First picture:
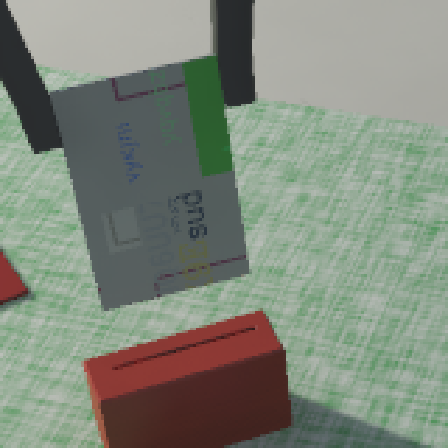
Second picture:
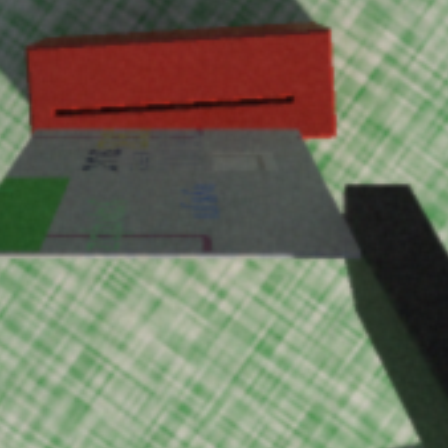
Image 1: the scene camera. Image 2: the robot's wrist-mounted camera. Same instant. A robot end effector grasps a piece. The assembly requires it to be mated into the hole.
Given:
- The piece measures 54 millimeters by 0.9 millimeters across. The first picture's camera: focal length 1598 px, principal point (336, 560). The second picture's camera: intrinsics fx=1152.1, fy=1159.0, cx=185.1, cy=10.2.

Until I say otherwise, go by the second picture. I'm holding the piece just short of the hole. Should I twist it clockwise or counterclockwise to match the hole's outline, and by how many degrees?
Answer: Counterclockwise, 3 degrees.

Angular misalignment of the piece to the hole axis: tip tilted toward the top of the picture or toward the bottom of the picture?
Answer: up

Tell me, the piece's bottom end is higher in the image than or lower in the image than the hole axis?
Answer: lower

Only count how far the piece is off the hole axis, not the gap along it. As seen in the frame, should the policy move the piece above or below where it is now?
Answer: Above
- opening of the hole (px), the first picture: (185, 347)
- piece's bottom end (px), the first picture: (177, 292)
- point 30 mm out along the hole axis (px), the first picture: (174, 283)
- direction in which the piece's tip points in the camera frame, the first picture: [0.09, 0.68, 0.73]
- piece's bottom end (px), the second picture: (167, 130)
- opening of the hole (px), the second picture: (173, 106)
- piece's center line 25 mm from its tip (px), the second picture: (165, 156)
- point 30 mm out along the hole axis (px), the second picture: (169, 123)
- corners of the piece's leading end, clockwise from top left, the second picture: (43, 128), (291, 128), (291, 132), (43, 132)
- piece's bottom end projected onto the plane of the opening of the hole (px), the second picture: (170, 116)
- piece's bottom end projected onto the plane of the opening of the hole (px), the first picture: (185, 342)
